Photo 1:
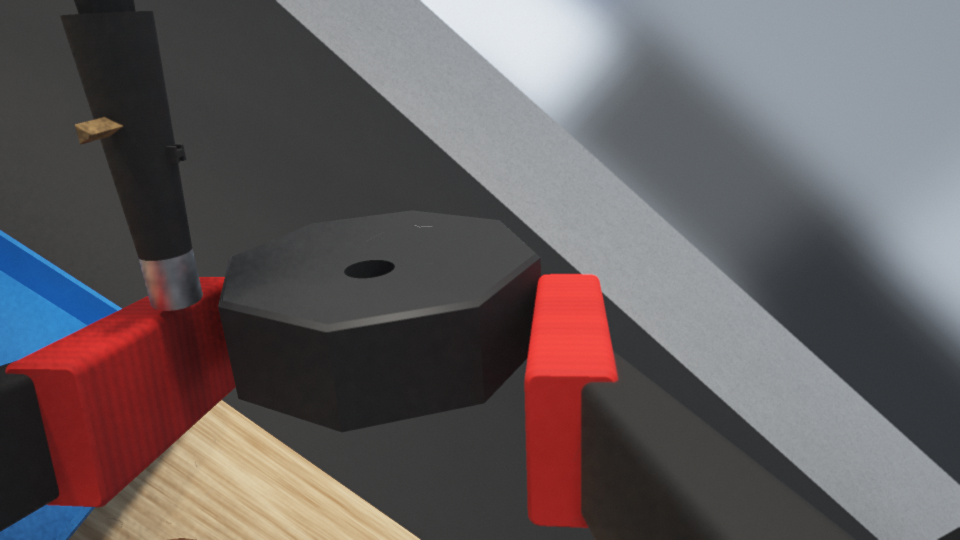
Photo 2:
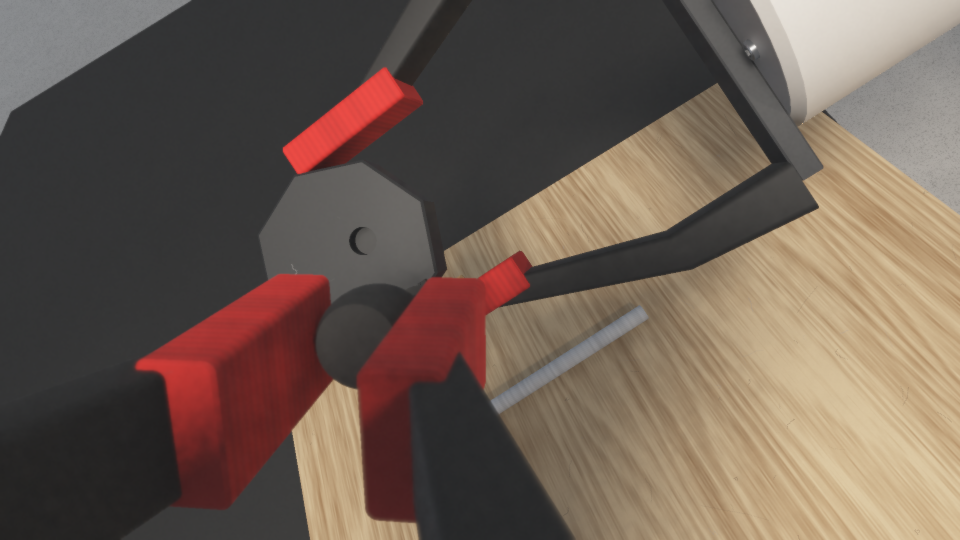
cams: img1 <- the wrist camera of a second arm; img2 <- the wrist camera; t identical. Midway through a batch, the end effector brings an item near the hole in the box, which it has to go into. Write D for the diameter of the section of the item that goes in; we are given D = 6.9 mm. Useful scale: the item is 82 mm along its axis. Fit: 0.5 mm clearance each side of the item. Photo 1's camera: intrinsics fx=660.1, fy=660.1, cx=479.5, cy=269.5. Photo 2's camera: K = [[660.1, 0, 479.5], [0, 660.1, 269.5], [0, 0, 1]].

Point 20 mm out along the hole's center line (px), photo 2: (338, 243)
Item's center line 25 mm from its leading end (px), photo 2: (431, 301)
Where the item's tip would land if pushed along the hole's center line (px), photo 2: (449, 291)
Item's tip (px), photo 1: (177, 301)
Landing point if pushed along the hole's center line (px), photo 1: (177, 302)
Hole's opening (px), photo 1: (369, 268)
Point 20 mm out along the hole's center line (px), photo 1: (353, 140)
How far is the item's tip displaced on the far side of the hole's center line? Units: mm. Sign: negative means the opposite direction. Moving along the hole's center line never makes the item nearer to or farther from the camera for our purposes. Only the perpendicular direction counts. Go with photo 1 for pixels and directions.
-0.3
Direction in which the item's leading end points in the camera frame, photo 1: [0.05, 0.93, 0.36]
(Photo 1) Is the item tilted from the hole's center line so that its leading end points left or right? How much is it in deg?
0 deg
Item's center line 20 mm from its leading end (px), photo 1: (144, 163)
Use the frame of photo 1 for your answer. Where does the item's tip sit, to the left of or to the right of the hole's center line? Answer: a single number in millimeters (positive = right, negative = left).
-27.8
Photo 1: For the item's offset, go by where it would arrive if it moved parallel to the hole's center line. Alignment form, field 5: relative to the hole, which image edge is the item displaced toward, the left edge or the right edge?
Left edge
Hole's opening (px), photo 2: (362, 241)
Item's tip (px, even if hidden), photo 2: (449, 291)
